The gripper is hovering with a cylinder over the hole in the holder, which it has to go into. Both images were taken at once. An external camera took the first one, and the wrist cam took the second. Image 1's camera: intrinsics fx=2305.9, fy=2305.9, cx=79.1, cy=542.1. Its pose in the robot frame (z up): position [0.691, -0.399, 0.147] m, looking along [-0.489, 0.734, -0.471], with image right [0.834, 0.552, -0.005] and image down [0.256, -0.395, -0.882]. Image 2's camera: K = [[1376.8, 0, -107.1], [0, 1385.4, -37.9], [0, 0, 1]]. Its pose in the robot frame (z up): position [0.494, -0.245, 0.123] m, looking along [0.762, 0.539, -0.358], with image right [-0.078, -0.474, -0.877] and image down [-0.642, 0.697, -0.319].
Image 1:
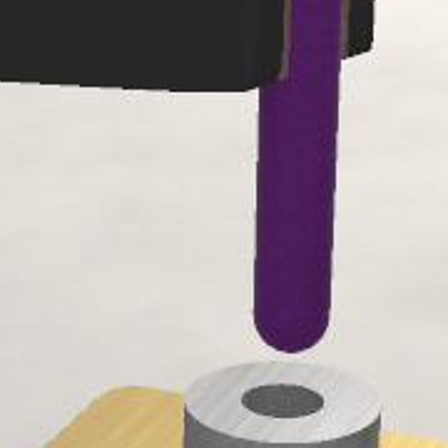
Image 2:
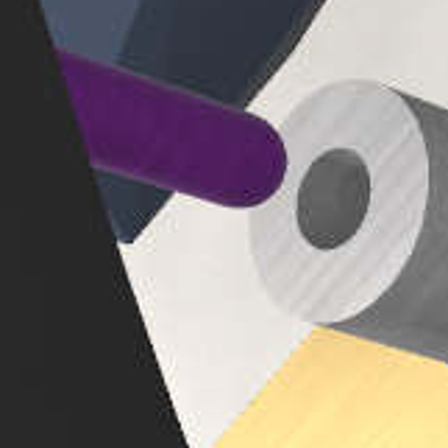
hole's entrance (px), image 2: (332, 198)
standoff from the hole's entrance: 6.8 mm
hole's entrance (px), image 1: (282, 400)
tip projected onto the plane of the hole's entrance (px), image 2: (330, 190)
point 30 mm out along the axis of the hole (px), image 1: (292, 155)
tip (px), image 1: (290, 349)
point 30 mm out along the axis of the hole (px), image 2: (64, 107)
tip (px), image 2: (274, 171)
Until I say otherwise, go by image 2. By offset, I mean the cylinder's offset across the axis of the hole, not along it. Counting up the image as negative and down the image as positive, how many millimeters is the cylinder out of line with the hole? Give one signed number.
-0.6 mm
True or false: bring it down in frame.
True
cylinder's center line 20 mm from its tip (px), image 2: (94, 112)
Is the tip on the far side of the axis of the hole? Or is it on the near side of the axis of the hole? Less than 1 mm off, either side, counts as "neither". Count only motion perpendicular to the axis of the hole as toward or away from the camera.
neither
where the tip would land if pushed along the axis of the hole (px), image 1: (288, 402)
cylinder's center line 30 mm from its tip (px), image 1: (298, 96)
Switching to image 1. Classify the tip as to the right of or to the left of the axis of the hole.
right
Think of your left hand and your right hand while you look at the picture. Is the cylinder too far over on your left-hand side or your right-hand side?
It's too far over on the right-hand side.
